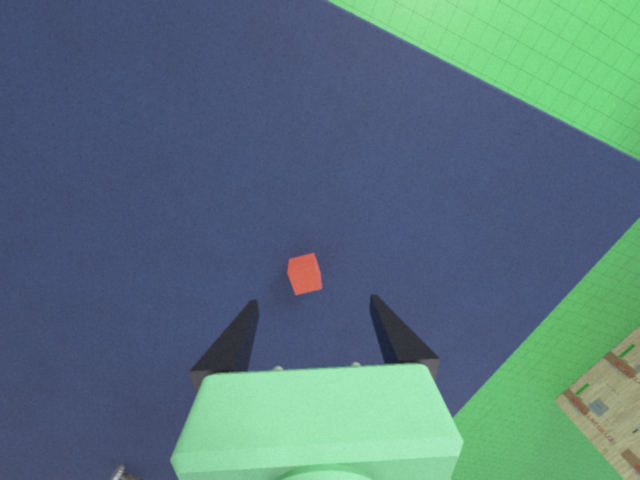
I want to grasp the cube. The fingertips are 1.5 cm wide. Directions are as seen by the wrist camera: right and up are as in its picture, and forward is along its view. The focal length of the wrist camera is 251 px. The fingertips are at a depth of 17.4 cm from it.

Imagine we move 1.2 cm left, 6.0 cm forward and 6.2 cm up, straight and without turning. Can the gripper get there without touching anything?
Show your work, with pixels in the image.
Path of the gripper's tip: (314, 305) to (302, 221)
Height above the table: 6.2 cm to -1.9 cm
After 6.8 cm, a finger hits the table at (351, 240).
Answer: No

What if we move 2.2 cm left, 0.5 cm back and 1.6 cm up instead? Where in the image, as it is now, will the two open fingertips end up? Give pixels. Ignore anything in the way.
(223, 285) and (338, 281)

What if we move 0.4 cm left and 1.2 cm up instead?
(251, 290) and (363, 285)
